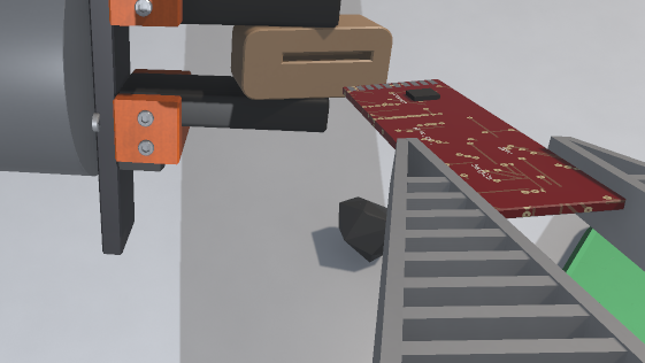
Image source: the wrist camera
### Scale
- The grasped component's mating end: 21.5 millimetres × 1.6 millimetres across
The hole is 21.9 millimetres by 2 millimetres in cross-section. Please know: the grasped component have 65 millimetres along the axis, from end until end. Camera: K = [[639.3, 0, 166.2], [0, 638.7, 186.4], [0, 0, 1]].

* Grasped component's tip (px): (389, 86)
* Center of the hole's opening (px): (327, 57)
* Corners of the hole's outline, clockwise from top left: (283, 54), (372, 52), (371, 60), (283, 62)
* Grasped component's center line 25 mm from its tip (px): (431, 119)
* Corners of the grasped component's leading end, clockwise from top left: (342, 86), (437, 78), (436, 85), (342, 93)
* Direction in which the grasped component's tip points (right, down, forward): [0.00, -0.40, 0.92]
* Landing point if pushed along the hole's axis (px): (369, 71)
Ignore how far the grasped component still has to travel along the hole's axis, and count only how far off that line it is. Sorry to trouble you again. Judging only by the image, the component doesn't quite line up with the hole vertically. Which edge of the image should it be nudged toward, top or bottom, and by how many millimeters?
Top, 4 mm
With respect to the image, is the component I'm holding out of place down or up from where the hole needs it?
down
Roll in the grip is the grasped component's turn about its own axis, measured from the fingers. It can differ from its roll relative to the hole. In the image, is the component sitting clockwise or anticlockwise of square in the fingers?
anticlockwise
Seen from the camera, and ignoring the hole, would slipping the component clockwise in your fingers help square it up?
Yes
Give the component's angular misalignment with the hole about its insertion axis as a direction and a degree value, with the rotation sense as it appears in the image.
anticlockwise 5 deg
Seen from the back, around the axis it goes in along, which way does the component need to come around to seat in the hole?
Clockwise
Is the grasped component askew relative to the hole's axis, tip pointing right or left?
Right
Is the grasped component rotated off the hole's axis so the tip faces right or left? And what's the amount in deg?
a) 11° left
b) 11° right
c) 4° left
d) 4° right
d
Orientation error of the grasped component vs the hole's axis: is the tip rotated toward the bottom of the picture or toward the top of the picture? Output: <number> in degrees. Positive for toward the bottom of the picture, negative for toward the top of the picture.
2
